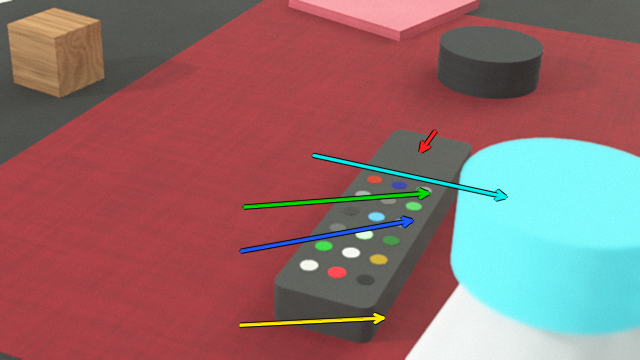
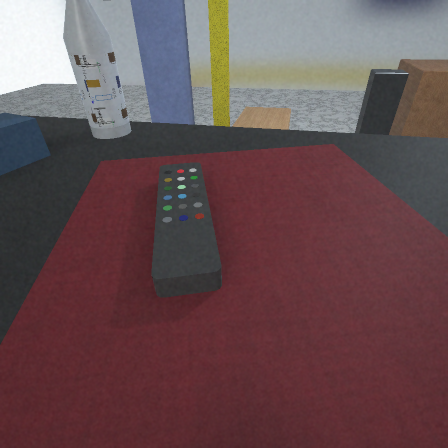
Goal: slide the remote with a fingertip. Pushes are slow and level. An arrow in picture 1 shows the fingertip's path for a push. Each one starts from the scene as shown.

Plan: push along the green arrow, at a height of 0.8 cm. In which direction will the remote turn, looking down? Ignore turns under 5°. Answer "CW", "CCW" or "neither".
CW

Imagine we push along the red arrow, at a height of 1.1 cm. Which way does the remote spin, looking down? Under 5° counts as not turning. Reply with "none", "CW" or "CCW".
none
